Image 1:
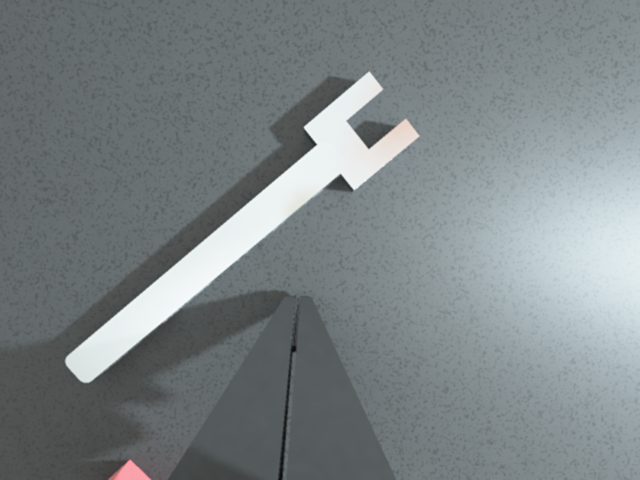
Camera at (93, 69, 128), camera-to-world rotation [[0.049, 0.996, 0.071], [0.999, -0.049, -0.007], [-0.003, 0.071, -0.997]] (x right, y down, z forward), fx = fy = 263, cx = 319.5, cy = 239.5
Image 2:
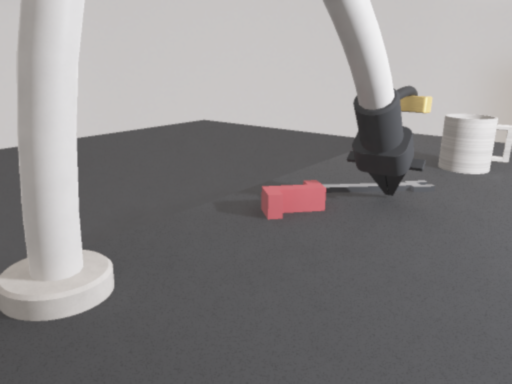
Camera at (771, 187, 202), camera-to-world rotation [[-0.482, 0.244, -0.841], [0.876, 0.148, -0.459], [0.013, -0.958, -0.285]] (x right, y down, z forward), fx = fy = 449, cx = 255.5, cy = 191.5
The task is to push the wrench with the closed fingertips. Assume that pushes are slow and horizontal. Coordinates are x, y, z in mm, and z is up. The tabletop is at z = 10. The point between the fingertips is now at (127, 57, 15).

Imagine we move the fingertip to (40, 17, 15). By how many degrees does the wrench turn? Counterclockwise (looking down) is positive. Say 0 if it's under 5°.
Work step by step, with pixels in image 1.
The push goes from (298, 299) to (191, 99).
In image 1, it goes mostly up.
The center of mass is at (245, 231).
The push's line passes right of the center of mass.
Pushing up, right of the center of mass, turns it counterclockwise.
Answer: 21
